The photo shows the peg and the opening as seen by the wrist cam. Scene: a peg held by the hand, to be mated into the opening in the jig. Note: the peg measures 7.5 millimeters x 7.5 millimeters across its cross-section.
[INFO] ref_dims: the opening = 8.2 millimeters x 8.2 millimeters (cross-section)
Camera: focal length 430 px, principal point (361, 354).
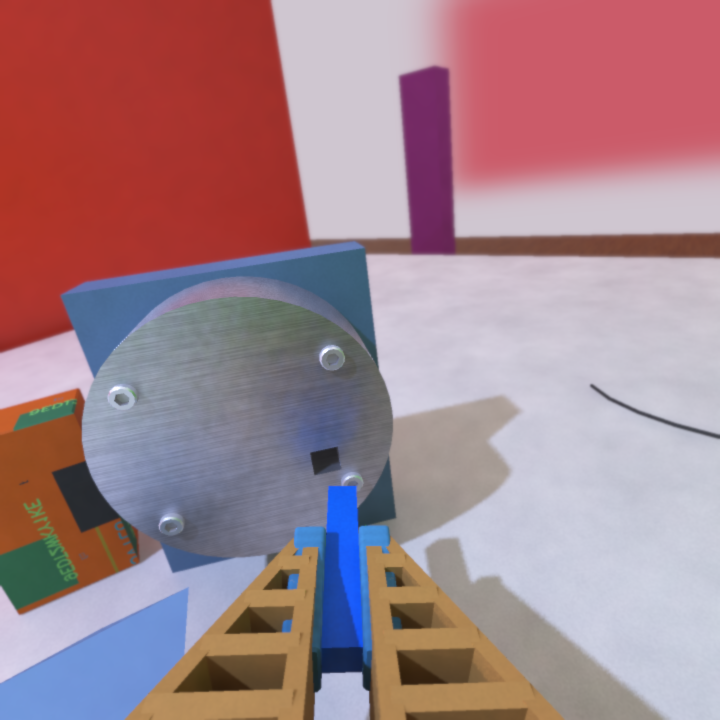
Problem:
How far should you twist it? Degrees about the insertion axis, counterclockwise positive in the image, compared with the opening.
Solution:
+8

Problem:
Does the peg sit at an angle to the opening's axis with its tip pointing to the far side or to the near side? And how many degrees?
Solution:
near side, 1°

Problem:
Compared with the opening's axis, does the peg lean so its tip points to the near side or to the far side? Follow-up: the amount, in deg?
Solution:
near side, 1°

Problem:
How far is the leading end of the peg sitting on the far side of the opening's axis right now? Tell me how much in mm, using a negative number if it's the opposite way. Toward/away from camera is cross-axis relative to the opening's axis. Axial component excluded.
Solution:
4.6

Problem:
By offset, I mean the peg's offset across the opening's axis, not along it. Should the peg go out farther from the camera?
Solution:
No

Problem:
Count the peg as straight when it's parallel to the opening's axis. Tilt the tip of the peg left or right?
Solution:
Left

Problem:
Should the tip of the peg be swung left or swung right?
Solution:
It should be swung left.

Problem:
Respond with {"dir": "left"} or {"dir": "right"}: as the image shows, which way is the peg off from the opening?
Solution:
{"dir": "right"}

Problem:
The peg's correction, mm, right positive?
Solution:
-2.3 mm

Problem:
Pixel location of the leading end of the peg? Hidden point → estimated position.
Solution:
(342, 496)

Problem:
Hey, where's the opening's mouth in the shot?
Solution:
(326, 461)

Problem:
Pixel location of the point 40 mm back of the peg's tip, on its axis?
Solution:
(342, 647)

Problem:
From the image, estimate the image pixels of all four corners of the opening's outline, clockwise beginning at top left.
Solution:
(309, 452), (337, 446), (341, 469), (314, 475)

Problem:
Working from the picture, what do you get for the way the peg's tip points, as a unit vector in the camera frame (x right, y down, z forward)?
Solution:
[-0.04, -0.41, 0.91]

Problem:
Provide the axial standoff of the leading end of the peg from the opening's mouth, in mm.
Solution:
11.3 mm

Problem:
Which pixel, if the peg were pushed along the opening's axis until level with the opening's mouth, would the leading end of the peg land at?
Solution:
(336, 471)
